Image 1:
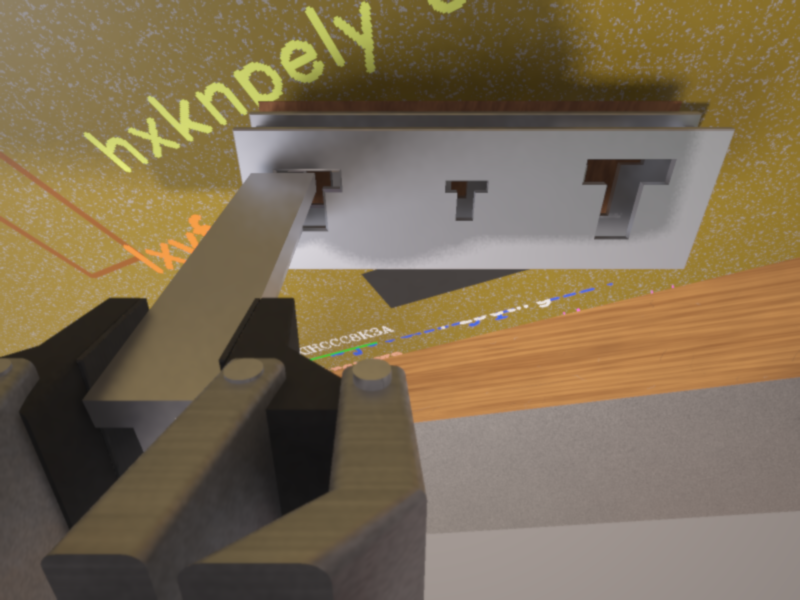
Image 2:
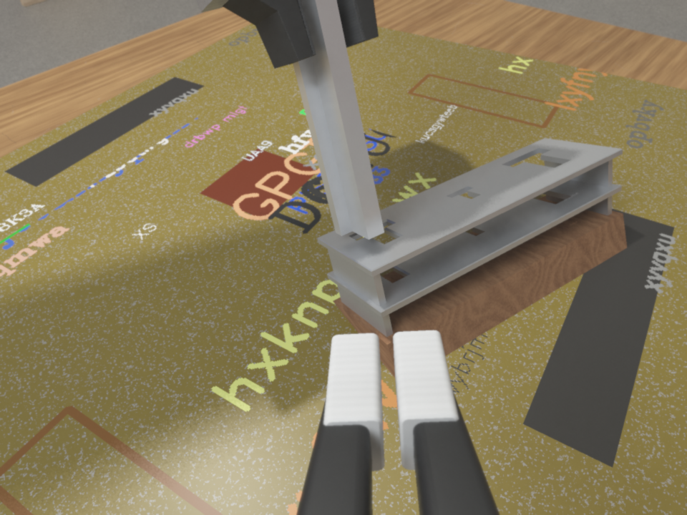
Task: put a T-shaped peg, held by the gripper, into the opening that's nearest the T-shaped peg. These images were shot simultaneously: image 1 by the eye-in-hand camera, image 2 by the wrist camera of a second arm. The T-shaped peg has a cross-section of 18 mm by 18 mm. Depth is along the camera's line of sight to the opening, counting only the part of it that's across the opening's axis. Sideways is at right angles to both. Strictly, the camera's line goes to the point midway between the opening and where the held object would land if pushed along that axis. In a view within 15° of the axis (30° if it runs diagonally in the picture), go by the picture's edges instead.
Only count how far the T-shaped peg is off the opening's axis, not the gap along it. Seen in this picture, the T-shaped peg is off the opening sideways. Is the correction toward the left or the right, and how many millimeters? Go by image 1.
Toward the right, 6 mm

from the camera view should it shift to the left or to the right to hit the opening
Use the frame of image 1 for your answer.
to the right

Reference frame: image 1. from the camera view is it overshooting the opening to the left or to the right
to the left
